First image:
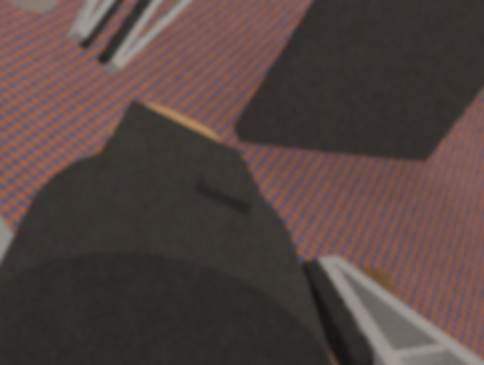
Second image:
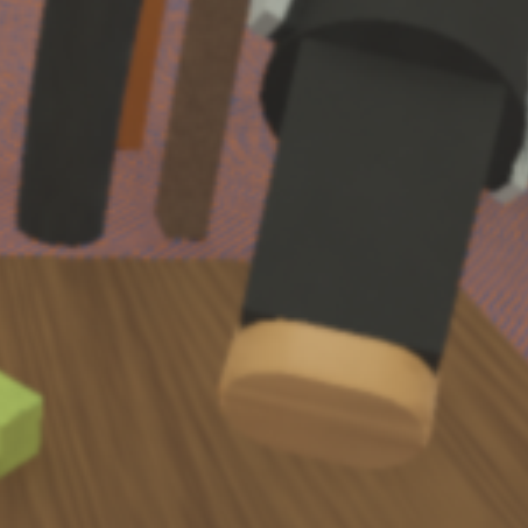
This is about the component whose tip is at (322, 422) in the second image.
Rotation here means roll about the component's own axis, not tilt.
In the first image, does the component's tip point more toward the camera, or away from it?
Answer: Away
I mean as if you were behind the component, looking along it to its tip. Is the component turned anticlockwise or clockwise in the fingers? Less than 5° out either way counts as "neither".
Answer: Clockwise
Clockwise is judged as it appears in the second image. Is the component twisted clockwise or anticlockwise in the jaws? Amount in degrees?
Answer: Anticlockwise, 29°
